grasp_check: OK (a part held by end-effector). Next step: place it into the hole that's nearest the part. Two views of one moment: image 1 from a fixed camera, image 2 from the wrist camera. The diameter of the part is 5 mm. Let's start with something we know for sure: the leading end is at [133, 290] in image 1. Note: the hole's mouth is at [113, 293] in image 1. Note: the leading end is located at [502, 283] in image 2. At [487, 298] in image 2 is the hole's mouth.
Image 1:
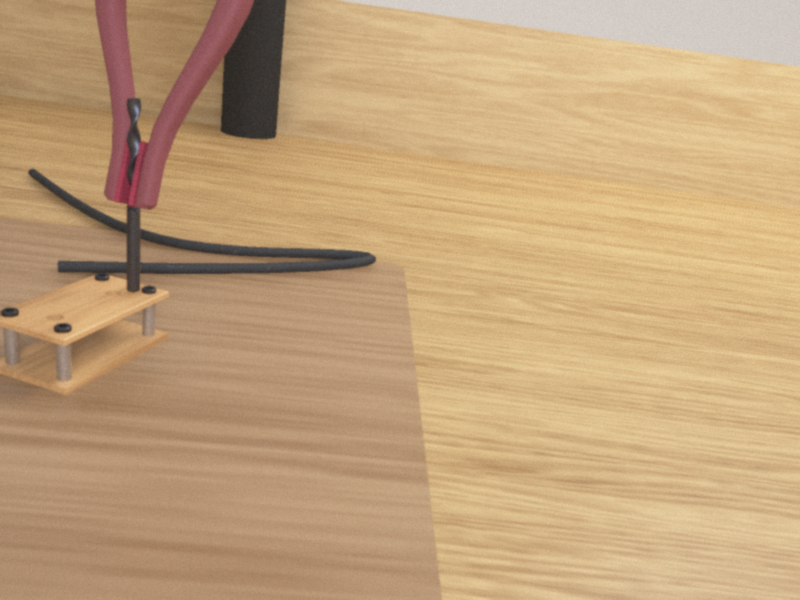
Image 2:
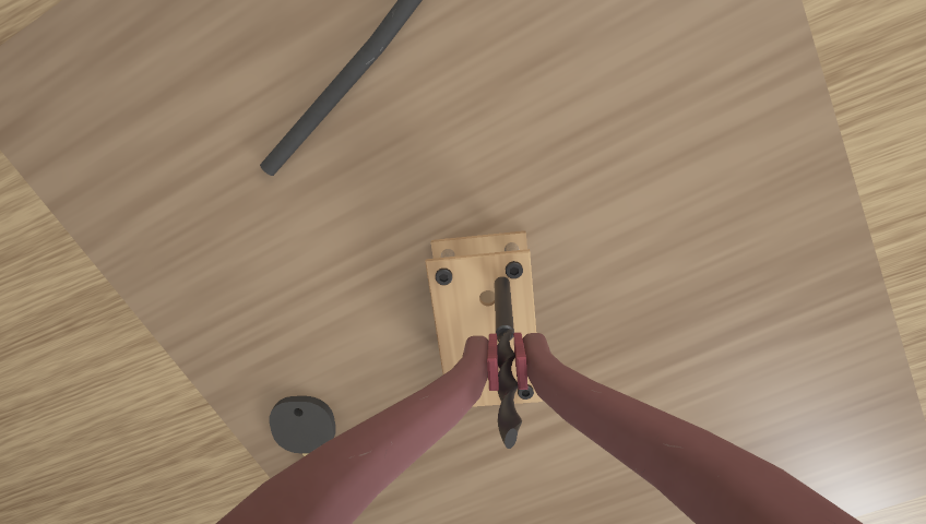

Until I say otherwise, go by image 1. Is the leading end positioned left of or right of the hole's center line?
Right

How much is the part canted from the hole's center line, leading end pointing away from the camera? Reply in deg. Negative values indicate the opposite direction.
0

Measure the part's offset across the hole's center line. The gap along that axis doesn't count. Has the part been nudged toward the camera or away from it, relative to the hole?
Away from it
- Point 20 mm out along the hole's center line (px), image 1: [113, 244]
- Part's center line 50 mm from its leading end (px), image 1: [133, 165]
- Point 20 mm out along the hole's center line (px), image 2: [487, 327]
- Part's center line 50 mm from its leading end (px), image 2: [506, 368]
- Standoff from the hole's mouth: 0.8 mm
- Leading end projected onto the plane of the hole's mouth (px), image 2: [502, 282]
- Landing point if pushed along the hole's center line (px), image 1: [133, 292]
